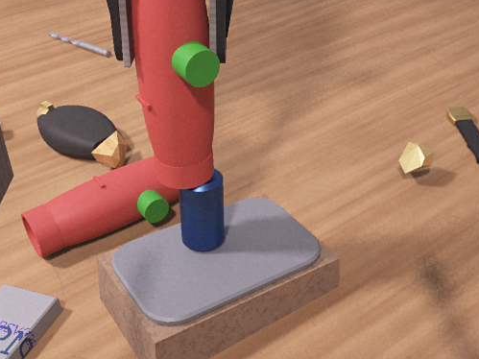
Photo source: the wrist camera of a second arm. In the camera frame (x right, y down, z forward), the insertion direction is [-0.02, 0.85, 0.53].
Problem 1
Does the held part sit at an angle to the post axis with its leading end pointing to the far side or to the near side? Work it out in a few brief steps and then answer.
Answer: If it were straight, the held part would be seen about 57° from end-on
It's seen about 55° from end-on
Its rear end leans 57 - 55 = 2° to the near side, so its leading end points to the far side
=> Far side

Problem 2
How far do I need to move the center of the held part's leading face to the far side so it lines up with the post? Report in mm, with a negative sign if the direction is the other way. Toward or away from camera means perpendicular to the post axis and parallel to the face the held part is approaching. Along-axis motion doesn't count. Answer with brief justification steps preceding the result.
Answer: Leading end at (185, 172), post at (200, 174)
Gap along the axis ≈ 0.6 mm
Pushed straight on, it lands at (185, 174)
Its miss has a component of 1.4 px to the far side
Scale that way ≈ 1.56 px/mm
Offset = 1.4 / 1.56 = 0.9 mm
=> -0.9

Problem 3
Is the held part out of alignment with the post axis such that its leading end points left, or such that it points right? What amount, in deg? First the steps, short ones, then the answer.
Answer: Leading end at (185, 172)
50 mm back along its center line: (172, 39)
If it were straight, that would be at (177, 37)
The difference has a component of 5.2 px left
At about 3.28 px/mm, that's 5.2 / 3.28 = 1.6 mm
Its rear end leans asin(1.6 / 50) = 2° that way, so its leading end points right
=> 2 degrees right

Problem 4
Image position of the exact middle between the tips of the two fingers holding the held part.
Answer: (173, 59)

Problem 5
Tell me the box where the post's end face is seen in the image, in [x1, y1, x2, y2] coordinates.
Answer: [182, 165, 218, 184]

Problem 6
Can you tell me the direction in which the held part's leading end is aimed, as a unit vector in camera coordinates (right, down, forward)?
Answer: [0.01, 0.83, 0.56]
